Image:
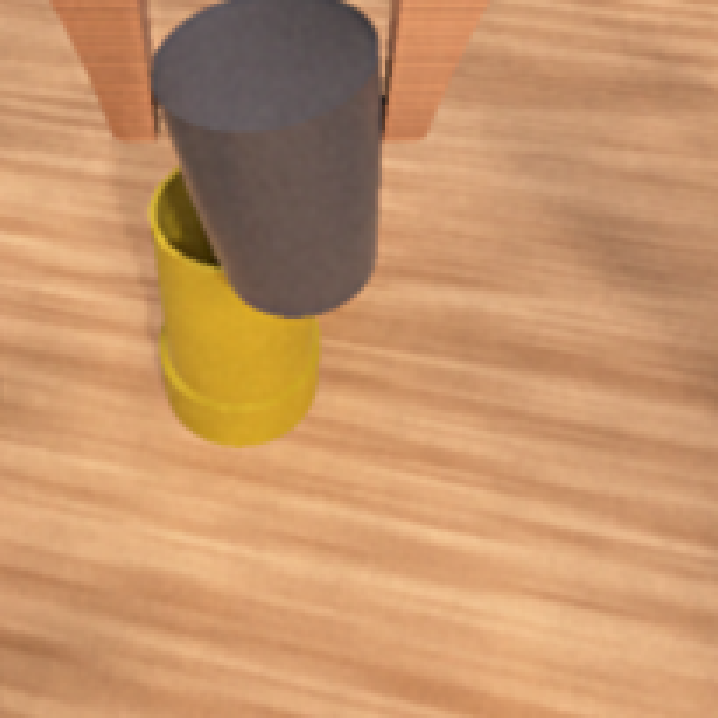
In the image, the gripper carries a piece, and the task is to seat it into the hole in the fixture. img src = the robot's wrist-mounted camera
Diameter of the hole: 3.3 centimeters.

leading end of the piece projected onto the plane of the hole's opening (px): (298, 286)
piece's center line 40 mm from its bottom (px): (268, 82)
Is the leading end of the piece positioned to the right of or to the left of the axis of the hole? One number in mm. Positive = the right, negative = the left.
13
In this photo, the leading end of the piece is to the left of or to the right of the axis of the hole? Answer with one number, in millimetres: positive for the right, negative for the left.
13
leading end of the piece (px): (300, 253)
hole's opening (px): (234, 206)
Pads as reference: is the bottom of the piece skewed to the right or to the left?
right
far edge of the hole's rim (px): (236, 152)
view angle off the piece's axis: 40.2°
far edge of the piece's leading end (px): (297, 197)
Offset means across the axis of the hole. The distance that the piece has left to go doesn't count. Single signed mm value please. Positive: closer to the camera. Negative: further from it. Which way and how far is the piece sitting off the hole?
21
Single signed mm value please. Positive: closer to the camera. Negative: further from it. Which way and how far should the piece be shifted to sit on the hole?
-21
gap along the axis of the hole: 9 mm
